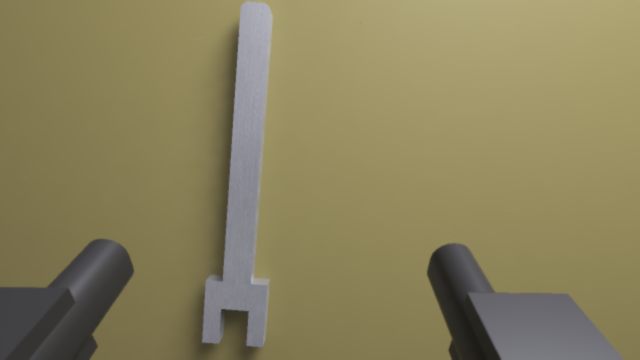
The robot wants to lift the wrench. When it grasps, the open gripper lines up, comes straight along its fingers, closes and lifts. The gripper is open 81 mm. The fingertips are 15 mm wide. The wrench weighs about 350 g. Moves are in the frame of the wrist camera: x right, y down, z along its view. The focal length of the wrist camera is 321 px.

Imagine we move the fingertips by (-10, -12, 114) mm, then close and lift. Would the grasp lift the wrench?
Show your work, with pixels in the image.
Open fingertips: (221, 195) and (350, 197)
Their height above the table: 6 mm
Way in: clear.
The fingers overlap it by 8 mm from their tips.
Width at the pads: 17 mm
Once gripped, the pads press on it head-on.
Weight: about 350 g
Center of mass: (244, 194)
The pads can hold that.
Answer: Yes.

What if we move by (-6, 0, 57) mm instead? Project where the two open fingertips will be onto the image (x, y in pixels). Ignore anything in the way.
(193, 228) and (373, 230)

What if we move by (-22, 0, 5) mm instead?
(69, 254) and (347, 258)
